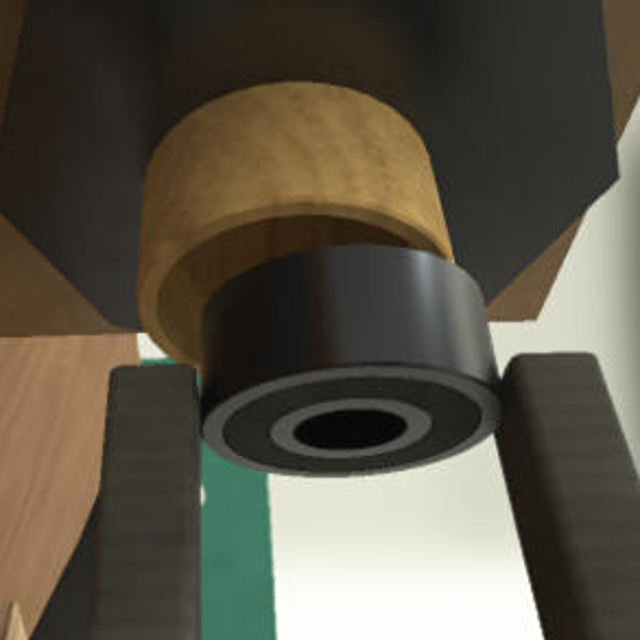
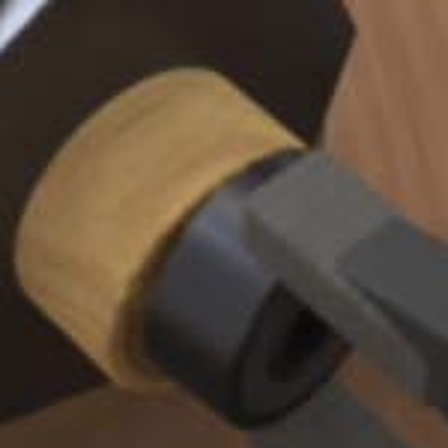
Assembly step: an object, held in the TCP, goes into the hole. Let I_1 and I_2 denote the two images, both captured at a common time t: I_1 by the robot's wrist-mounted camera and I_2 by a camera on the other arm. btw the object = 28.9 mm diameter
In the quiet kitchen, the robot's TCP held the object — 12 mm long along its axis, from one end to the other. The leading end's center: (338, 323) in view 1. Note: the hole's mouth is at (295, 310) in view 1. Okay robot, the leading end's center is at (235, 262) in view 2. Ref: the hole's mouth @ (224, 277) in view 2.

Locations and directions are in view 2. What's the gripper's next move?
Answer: Swing the object's back end 5.8° down in the image and 2.8° closer to the camera, pivoting on its leading end. Move the object 2 mm down in the image and 4 mm farther from the camera. Then slide it straight in.
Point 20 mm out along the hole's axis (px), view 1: (310, 491)
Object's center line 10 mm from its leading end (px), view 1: (348, 414)
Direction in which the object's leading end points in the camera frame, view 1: [-0.02, -0.85, 0.53]
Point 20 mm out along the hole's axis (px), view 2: (348, 389)
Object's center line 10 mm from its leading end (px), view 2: (305, 312)
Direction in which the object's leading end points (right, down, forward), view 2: [-0.74, -0.55, 0.39]
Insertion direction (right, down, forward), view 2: [-0.65, -0.62, 0.43]
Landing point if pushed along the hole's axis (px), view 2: (224, 252)
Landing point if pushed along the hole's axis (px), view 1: (337, 309)
